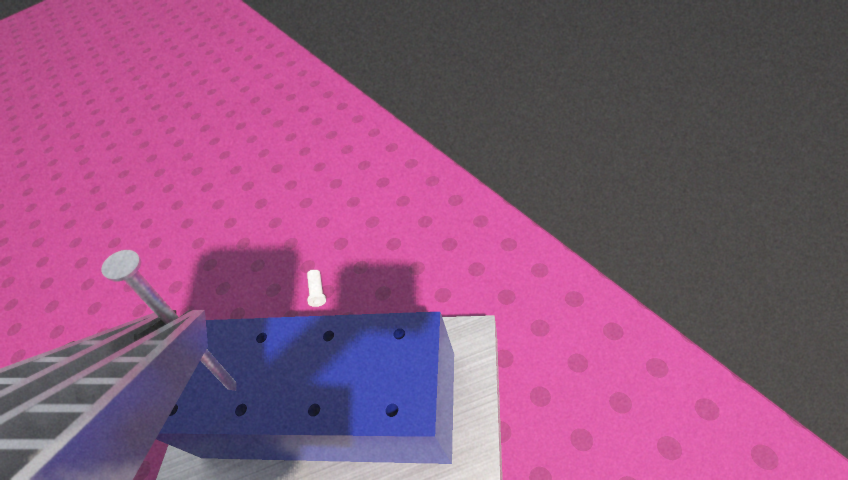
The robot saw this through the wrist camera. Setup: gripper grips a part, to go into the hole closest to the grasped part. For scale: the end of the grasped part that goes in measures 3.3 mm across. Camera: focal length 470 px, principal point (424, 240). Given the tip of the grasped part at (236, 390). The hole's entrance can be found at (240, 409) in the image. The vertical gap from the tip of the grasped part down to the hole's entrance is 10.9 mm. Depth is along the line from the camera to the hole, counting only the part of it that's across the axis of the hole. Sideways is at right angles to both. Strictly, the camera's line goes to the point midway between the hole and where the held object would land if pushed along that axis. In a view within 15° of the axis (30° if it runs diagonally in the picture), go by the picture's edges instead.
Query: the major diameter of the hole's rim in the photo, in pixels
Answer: 14

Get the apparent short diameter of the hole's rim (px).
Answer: 10

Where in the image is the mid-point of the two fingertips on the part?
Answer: (184, 328)

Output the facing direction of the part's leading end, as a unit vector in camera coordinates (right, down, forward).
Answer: [0.00, 0.60, 0.80]

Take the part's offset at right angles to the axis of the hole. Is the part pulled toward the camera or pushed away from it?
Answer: pulled

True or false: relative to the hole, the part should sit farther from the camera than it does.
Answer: True

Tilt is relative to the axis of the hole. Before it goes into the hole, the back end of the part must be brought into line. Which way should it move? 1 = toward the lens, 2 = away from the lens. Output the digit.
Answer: 2

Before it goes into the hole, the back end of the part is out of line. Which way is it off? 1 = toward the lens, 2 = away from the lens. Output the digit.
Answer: 1

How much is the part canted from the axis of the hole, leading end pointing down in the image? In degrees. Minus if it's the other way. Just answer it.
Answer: 5

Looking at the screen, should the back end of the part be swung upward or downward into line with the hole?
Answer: downward

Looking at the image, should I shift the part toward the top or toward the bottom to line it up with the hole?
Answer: Shift it toward the bottom of the image.

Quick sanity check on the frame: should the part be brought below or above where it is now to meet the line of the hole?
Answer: Below
